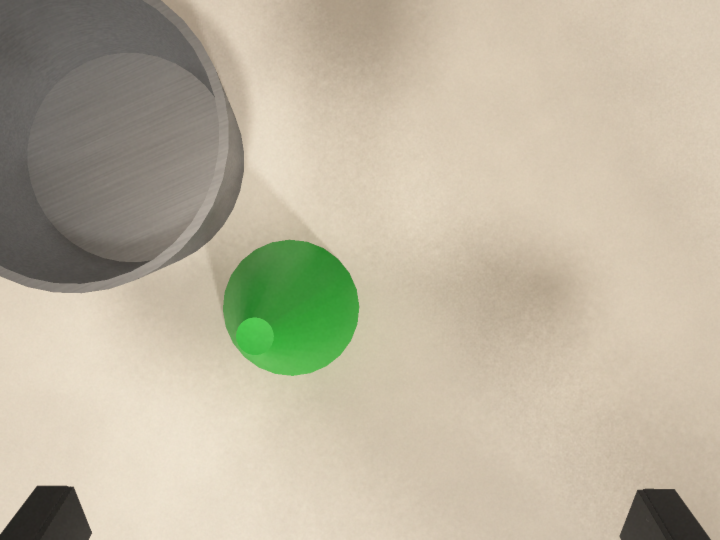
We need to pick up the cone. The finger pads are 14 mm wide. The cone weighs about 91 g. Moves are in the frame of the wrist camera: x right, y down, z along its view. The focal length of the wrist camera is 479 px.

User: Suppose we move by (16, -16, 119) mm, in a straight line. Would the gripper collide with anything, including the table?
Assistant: Yes.
